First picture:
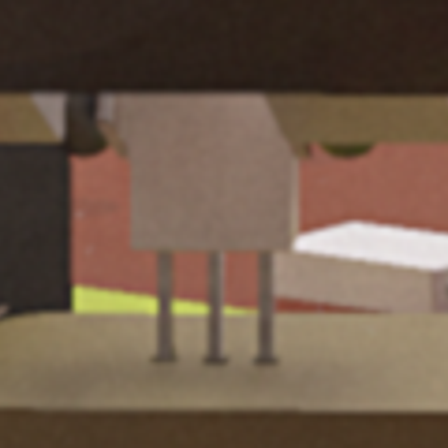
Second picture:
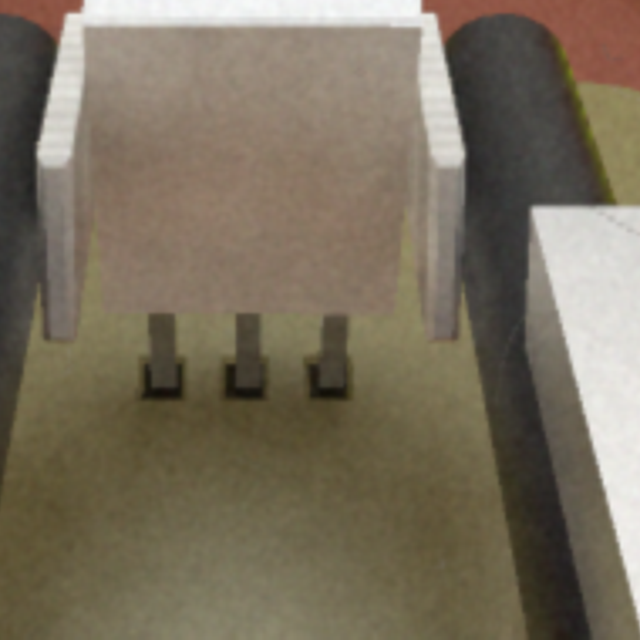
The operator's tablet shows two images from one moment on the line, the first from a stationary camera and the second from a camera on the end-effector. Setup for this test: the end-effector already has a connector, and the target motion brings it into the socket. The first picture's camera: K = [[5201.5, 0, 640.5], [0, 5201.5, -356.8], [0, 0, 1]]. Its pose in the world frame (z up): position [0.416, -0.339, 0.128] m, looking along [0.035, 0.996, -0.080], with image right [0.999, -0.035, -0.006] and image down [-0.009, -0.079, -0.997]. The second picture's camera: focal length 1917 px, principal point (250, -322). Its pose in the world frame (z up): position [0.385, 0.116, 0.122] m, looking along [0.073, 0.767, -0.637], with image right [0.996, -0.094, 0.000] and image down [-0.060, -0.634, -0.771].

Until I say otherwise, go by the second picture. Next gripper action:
It's lined up and straight, so slide it straight in.
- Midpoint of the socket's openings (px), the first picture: (214, 359)
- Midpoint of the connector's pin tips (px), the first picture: (216, 357)
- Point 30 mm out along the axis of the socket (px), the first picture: (210, 64)
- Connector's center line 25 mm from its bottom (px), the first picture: (214, 112)
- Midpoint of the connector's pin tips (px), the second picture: (247, 376)
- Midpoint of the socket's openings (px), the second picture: (245, 378)
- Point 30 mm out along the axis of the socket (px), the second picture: (244, 62)
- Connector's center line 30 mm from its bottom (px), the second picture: (251, 60)
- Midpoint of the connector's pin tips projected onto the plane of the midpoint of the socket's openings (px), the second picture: (247, 377)
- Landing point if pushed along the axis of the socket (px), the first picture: (216, 359)
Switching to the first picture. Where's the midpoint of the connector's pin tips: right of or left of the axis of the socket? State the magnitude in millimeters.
Right, 0.1 mm
